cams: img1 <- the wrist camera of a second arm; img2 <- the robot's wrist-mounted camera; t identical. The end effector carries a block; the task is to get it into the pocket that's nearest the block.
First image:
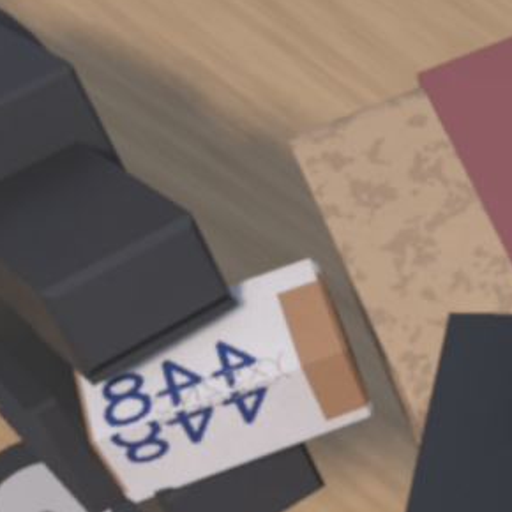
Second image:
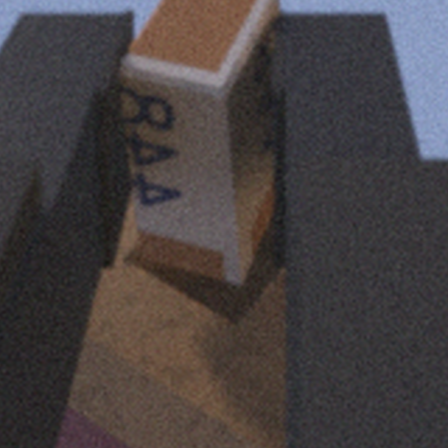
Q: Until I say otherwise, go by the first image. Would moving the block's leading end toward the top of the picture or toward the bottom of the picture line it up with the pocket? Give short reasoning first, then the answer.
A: Tip at (345, 335), pocket at (376, 338)
Gap along the axis ≈ 4.0 mm
Pushed straight in, it lands at (370, 325)
Its miss has a component of 14.2 px toward the top of the picture
Scale that way ≈ 6.82 px/mm
Offset = 14.2 / 6.82 = 2.1 mm
=> down
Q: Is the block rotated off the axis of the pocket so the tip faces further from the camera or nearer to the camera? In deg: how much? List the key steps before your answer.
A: If it were straight, the block would be seen about 90° from end-on
It's seen about 92° from end-on
Its back end leans 92 - 90 = 2° further from the camera, so its tip points nearer to the camera
=> nearer, 2°
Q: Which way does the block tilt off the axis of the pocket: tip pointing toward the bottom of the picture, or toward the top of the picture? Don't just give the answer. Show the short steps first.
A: Tip at (345, 335)
30 mm back along its center line: (147, 406)
If it were straight, that would be at (150, 416)
The difference has a component of 10.6 px toward the top of the picture
At about 7.0 px/mm, that's 10.6 / 7.0 = 1.5 mm
Its back end leans asin(1.5 / 30) = 3° that way, so its tip points toward the bottom of the picture
=> down
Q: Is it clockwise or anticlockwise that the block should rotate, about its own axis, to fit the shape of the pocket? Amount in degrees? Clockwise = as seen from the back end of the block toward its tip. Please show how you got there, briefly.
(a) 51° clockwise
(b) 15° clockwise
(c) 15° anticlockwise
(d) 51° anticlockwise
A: Across its tip, its midline runs from (330, 294) to (360, 378)
Matched to the pocket, that would run from (326, 285) to (364, 387)
So it's rolled about 15° anticlockwise
=> b
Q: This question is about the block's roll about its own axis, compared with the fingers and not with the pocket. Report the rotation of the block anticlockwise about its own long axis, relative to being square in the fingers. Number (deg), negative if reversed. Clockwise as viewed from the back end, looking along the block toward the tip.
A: -19
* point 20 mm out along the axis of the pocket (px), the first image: (248, 391)
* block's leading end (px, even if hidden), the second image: (217, 220)
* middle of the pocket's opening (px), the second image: (230, 233)
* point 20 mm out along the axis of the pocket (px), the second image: (227, 134)
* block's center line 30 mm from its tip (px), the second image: (203, 69)
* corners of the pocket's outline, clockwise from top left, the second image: (226, 157), (328, 209), (236, 322), (128, 258)
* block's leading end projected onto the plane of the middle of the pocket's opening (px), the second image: (218, 238)
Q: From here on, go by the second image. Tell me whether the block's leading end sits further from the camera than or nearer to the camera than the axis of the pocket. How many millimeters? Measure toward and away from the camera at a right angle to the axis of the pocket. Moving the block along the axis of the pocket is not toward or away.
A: nearer, 0.9 mm
